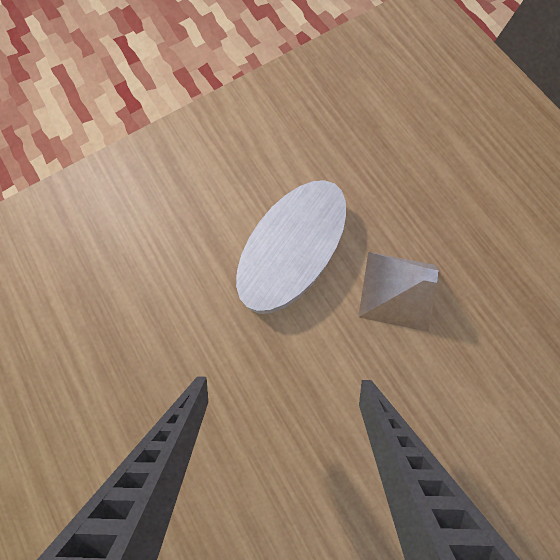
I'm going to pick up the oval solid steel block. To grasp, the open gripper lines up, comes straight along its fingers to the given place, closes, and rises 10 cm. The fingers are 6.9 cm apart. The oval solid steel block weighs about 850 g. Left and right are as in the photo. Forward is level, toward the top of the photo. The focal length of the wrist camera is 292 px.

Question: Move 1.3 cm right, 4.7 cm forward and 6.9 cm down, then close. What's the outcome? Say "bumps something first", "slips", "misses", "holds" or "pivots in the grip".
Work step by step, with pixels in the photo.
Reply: Open fingertips: (253, 304) and (349, 306)
Their height above the table: 0.8 cm
Way in: a finger hits the oval solid steel block at (251, 308).
Answer: bumps something first

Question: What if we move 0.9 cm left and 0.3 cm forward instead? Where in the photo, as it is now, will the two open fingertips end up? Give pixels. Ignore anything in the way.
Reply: (189, 381) and (340, 384)

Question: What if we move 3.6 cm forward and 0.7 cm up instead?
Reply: (208, 308) and (359, 311)
